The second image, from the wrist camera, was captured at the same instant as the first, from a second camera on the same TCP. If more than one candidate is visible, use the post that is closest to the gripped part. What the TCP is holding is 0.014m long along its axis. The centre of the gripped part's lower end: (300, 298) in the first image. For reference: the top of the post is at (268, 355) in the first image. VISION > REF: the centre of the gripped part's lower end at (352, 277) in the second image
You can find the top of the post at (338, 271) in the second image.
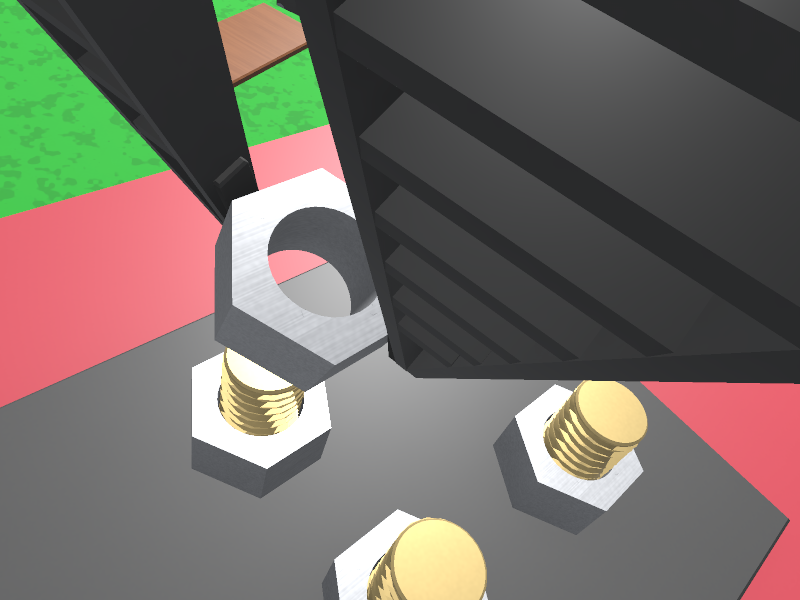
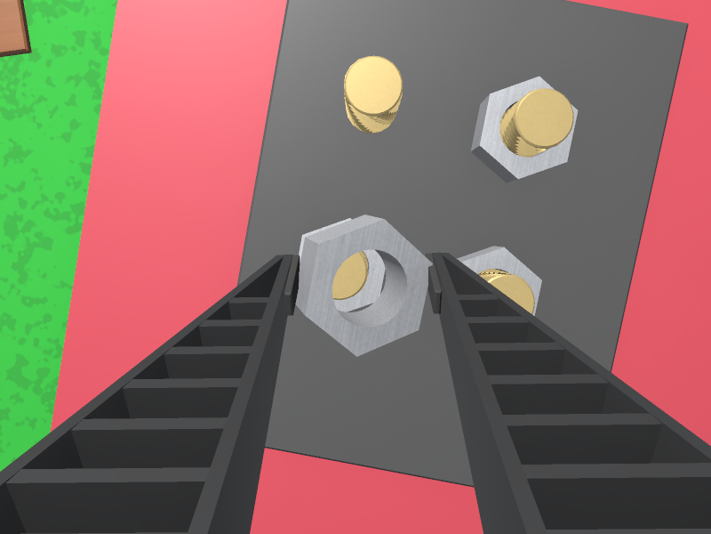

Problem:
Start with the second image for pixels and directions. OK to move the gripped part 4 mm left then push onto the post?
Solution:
Not yet. Swing the gripped part's tail end 17.2° left and 5.5° up in the image, pivoting on its leading end. Then make that move, and slide it straight on.
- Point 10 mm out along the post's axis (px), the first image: (274, 321)
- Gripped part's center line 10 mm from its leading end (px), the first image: (320, 271)
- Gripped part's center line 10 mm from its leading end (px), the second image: (365, 285)
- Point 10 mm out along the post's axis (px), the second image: (337, 274)
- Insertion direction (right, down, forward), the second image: [0.01, -0.06, 1.00]
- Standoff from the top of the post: 20 mm
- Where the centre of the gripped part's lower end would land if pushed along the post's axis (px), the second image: (353, 271)
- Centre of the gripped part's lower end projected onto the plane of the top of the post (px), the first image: (285, 369)
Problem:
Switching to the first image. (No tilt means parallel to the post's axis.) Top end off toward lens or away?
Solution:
toward
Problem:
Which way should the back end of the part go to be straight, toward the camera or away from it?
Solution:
Away from the camera, by 14.8°.
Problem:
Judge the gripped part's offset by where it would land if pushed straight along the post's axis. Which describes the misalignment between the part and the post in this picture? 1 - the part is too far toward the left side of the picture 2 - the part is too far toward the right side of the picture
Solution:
2
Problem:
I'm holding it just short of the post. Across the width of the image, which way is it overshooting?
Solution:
To the right.
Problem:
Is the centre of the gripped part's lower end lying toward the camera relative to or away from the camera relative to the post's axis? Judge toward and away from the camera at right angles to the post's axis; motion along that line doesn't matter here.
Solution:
Toward
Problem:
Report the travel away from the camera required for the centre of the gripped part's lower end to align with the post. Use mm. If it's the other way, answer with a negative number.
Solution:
2
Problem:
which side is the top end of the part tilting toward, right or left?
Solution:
right
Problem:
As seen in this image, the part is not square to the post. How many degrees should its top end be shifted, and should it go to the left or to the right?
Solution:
10.7 degrees, to the left
